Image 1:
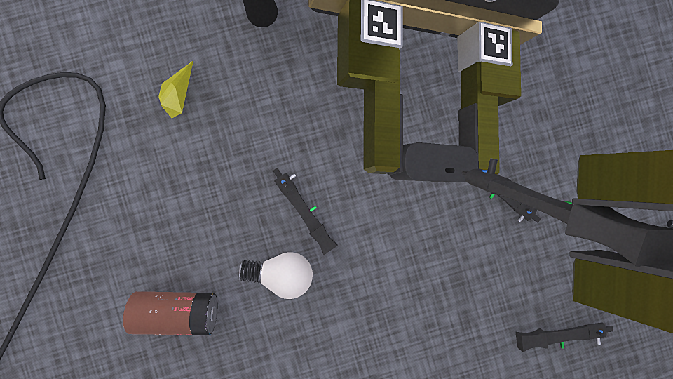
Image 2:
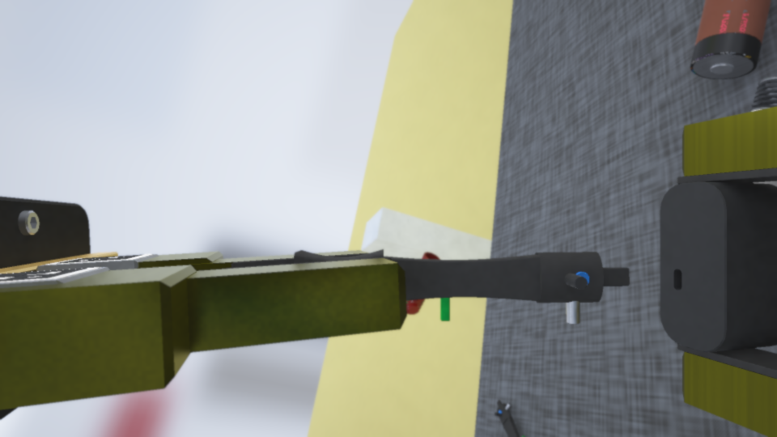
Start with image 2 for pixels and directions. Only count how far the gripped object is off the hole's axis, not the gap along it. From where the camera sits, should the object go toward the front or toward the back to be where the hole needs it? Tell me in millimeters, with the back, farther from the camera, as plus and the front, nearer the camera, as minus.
-1.0 mm

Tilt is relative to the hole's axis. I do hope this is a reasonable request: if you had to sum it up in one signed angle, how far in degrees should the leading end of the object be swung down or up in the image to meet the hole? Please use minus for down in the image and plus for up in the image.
+2°

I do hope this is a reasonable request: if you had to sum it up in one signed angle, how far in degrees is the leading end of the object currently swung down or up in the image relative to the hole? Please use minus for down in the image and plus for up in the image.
-2°

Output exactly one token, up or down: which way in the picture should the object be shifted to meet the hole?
down

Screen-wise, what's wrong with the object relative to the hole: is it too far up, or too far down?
It's too far up on the screen.

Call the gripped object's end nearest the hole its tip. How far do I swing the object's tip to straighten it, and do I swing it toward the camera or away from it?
14°, away from the camera

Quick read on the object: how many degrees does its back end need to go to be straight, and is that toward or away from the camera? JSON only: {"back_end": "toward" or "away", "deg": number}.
{"back_end": "toward", "deg": 14}
